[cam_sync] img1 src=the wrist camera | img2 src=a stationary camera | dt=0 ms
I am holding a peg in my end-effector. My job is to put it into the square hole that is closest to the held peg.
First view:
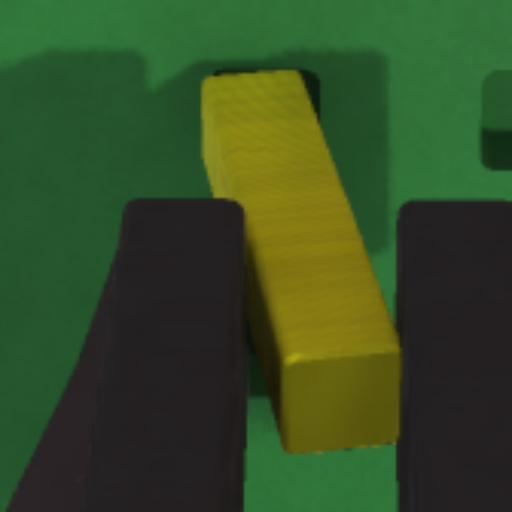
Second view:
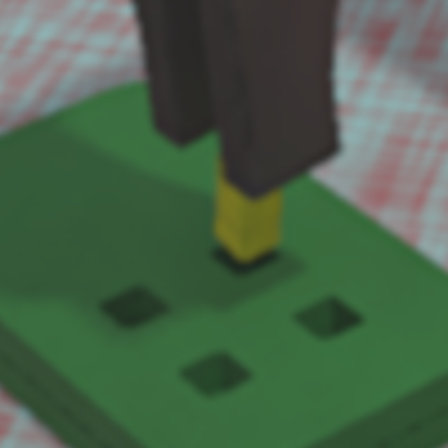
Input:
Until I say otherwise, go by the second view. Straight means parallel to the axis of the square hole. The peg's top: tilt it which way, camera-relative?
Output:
Away from the camera.
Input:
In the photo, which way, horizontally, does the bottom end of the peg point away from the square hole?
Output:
Left
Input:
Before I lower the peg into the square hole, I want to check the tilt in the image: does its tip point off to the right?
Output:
No
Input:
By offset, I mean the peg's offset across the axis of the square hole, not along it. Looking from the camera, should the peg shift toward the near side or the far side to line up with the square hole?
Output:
Near side
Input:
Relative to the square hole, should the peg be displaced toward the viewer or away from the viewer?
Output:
Toward the viewer
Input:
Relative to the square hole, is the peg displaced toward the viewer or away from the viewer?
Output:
Away from the viewer
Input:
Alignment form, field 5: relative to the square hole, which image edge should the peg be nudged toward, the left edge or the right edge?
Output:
Left edge
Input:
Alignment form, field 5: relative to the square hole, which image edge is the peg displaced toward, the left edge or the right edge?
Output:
Right edge
